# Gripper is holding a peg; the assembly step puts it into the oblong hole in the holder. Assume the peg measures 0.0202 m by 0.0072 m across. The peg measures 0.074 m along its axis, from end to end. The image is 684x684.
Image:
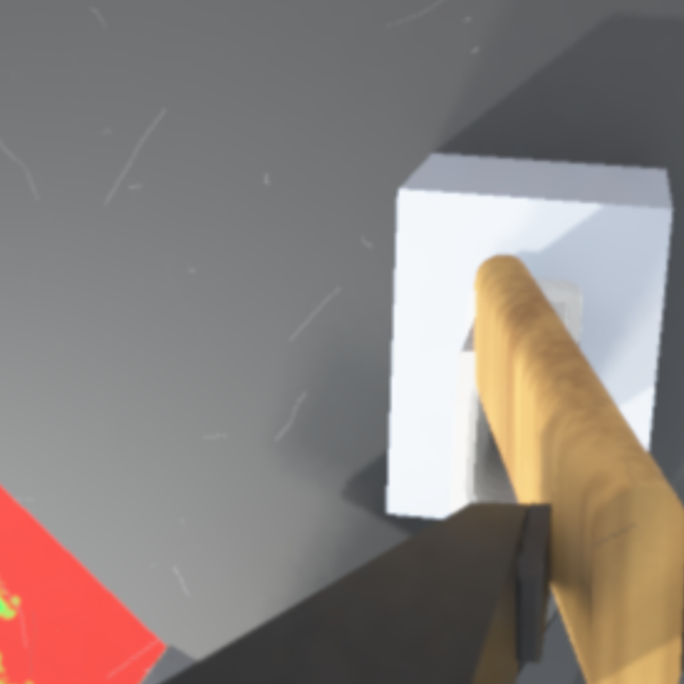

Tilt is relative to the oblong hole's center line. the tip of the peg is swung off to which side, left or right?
left

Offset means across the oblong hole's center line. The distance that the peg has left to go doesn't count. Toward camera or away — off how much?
17.8 mm toward the camera.

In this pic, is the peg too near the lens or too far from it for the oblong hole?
Too near

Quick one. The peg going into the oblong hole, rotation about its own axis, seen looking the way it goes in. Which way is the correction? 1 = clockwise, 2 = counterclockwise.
1
